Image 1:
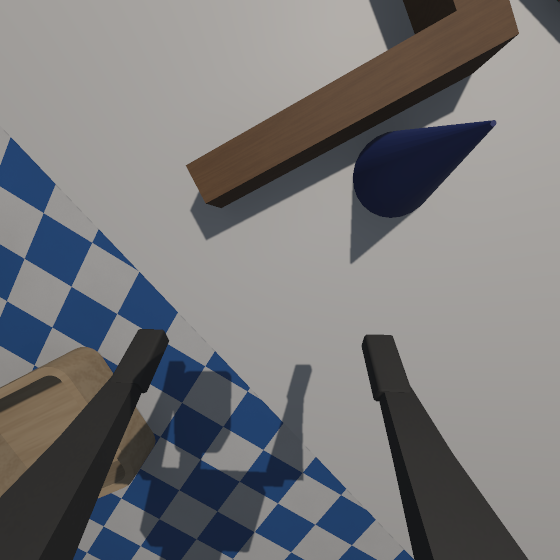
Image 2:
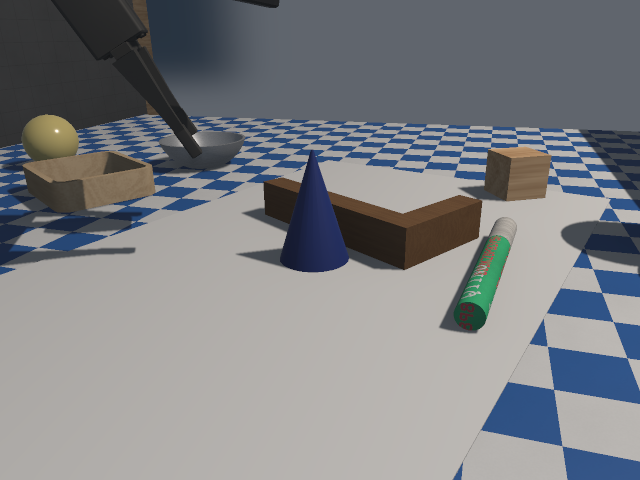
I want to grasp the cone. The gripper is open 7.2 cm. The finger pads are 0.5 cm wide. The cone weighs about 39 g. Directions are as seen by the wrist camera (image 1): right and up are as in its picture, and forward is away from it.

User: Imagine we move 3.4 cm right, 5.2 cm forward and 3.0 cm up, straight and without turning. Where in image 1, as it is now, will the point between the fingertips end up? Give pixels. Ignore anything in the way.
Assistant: [328, 264]

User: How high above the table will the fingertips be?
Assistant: 1.1 cm

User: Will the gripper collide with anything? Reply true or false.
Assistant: false
